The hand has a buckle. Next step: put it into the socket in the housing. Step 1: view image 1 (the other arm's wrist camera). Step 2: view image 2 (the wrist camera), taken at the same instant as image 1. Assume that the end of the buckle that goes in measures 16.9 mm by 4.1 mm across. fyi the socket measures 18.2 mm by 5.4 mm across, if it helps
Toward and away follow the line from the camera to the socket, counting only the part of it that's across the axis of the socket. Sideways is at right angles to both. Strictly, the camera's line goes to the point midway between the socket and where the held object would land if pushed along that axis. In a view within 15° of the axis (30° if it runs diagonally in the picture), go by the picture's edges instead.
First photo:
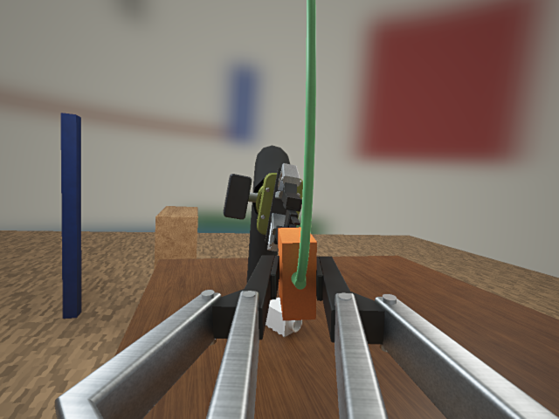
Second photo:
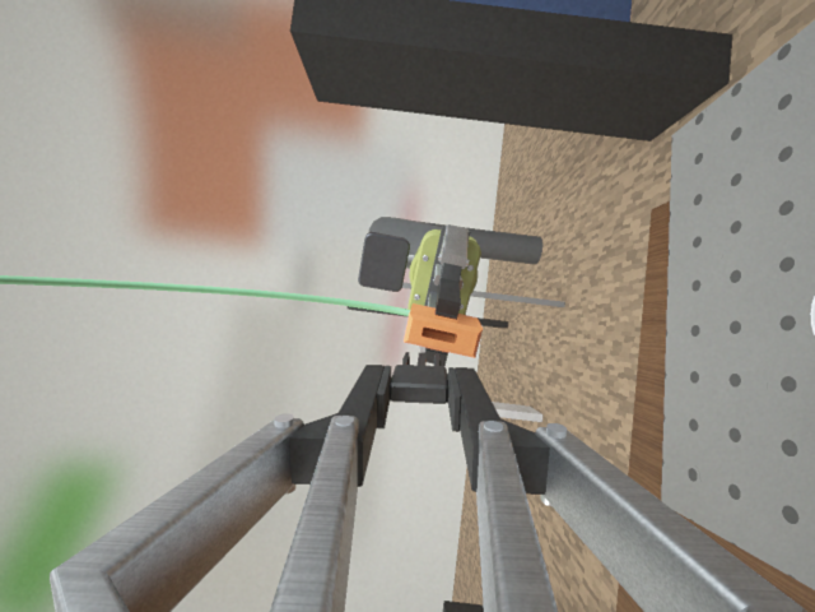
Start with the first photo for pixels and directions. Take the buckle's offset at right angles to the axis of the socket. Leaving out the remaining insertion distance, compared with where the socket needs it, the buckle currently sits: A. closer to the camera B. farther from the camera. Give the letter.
A

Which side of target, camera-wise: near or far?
Near.

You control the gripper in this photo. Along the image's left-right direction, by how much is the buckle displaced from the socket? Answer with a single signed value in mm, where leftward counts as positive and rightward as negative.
-7.7 mm
